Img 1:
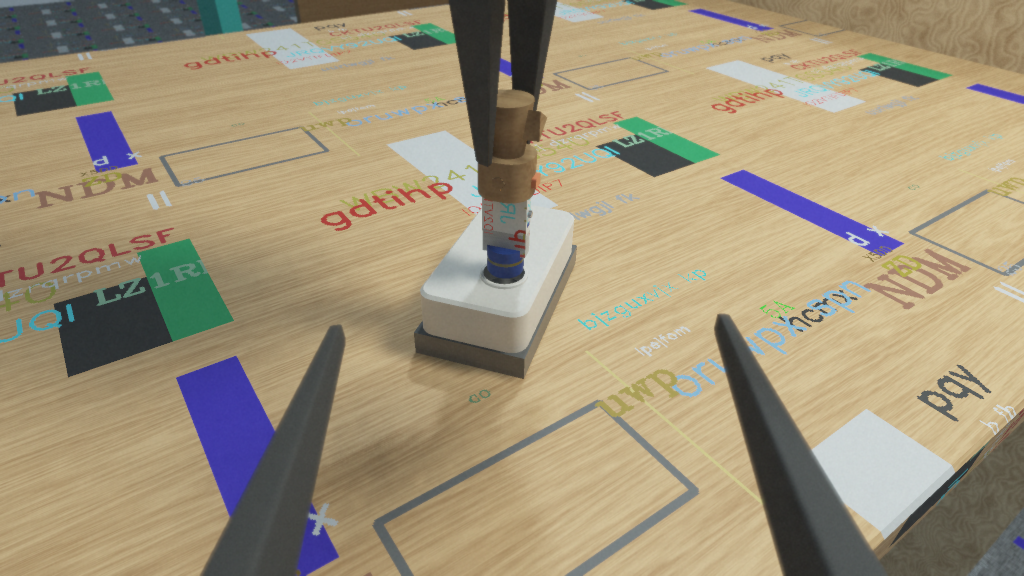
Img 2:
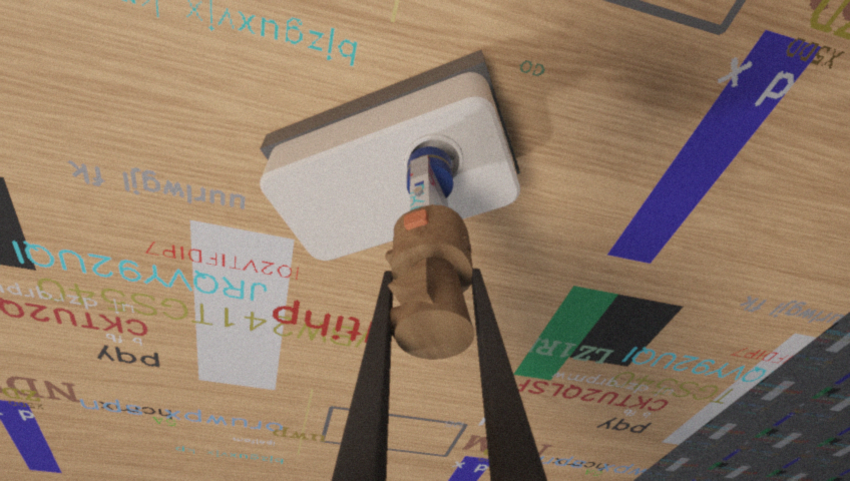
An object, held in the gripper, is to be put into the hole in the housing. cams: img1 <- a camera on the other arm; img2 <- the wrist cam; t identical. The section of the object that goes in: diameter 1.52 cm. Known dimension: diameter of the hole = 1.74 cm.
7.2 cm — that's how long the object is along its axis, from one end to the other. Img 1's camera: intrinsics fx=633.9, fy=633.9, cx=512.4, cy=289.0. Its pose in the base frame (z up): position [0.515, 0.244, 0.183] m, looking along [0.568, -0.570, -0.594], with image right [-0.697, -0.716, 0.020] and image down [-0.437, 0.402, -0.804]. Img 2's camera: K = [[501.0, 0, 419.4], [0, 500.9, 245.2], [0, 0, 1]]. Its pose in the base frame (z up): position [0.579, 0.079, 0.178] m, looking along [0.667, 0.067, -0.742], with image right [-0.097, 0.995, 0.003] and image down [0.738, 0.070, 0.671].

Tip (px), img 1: (505, 268)
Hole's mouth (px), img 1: (504, 272)
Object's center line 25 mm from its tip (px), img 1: (506, 216)
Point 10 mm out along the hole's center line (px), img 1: (504, 251)
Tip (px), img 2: (429, 164)
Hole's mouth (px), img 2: (434, 162)
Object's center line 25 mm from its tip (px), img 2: (430, 210)
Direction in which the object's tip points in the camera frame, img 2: [0.00, -0.67, 0.74]
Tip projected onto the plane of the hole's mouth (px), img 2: (429, 163)
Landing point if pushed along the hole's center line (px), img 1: (505, 269)
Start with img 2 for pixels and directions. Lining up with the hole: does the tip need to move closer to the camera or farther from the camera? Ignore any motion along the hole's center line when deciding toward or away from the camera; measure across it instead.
Closer
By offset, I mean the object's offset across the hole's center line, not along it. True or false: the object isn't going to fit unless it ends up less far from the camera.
True
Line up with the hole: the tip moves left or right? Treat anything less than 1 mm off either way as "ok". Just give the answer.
Right
